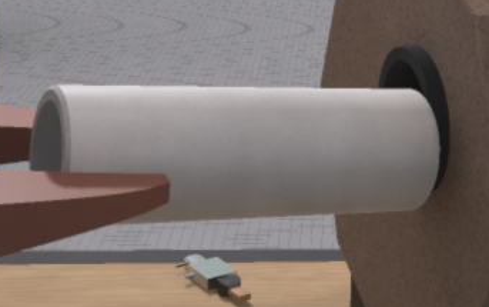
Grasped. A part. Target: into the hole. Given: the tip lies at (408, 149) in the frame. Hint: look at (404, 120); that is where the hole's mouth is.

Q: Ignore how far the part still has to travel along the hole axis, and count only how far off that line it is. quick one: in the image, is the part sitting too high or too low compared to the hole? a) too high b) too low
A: b

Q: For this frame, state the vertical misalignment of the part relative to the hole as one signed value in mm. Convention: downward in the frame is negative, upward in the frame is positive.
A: -9.7 mm

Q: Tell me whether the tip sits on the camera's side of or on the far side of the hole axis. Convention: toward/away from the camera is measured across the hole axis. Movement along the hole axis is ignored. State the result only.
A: Camera's side

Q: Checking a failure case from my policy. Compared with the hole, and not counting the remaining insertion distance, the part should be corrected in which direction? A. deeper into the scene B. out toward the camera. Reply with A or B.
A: A

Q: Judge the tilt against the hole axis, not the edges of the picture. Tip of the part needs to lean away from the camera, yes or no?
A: No

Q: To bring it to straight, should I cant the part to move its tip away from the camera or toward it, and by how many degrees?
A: Tip toward the camera, 9°

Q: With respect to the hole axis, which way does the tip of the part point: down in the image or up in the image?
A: Down
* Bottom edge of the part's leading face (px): (409, 210)
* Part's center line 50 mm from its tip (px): (269, 151)
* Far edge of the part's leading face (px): (379, 151)
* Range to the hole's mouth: 43.4 cm
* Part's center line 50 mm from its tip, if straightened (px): (261, 166)
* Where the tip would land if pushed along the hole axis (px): (420, 147)
